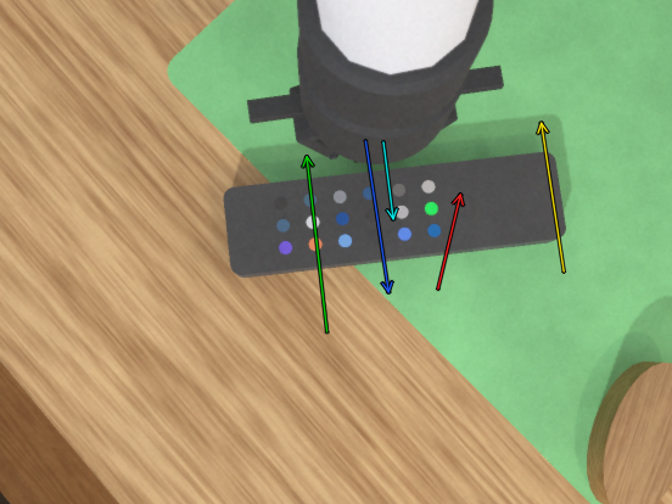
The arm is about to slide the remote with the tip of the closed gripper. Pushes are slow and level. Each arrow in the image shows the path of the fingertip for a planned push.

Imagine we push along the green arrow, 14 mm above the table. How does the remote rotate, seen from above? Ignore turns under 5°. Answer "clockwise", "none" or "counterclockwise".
clockwise
